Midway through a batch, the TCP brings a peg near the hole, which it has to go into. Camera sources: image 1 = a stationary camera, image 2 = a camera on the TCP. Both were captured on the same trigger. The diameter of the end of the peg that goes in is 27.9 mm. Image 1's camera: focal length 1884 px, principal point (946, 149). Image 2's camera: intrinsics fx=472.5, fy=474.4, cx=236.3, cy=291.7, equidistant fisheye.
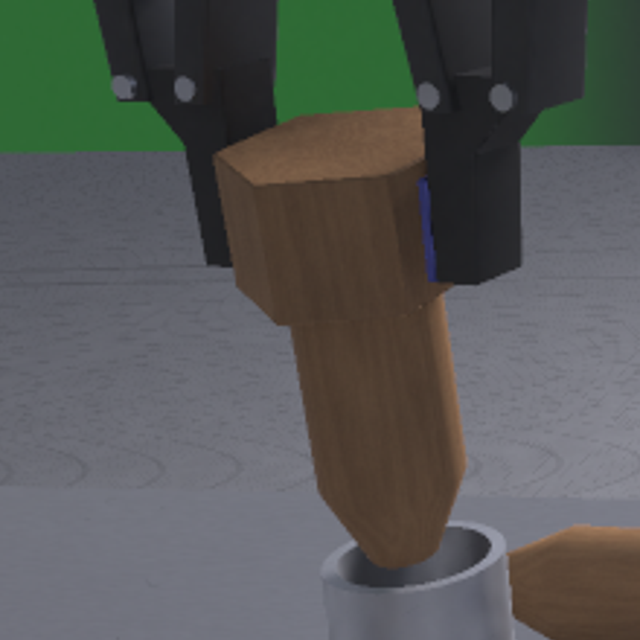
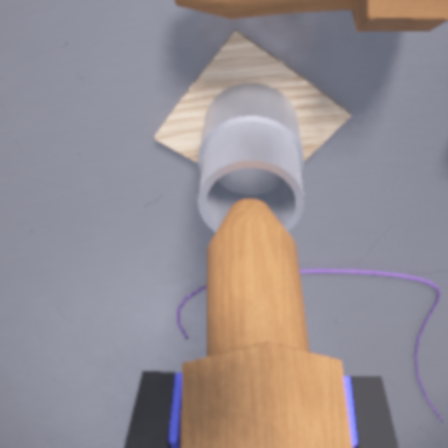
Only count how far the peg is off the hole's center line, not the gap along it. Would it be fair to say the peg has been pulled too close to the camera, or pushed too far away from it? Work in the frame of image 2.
pushed
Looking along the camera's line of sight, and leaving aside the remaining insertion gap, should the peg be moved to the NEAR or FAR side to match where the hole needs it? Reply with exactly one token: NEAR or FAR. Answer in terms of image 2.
NEAR
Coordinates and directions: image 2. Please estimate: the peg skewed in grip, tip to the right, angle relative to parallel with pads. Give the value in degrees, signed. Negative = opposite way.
-3
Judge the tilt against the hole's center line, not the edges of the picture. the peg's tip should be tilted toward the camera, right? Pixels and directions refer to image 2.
no
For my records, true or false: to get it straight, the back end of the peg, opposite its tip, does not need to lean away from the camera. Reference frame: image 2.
True
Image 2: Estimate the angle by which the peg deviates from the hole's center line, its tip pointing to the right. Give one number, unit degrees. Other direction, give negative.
-3
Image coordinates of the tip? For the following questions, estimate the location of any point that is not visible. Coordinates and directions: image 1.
(404, 549)
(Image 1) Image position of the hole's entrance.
(414, 555)
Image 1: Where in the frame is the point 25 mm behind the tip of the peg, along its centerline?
(386, 435)
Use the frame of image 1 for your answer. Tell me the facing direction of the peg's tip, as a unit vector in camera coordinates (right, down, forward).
[0.04, 0.94, 0.34]
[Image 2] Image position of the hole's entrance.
(251, 204)
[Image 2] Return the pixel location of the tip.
(249, 213)
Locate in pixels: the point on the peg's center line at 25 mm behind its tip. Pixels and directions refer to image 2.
(253, 275)
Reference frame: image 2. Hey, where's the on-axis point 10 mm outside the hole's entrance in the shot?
(250, 224)
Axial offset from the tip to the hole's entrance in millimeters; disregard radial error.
2.1 mm
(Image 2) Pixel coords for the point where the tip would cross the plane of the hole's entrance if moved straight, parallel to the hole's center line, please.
(249, 209)
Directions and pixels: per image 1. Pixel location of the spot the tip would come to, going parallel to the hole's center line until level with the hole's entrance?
(405, 559)
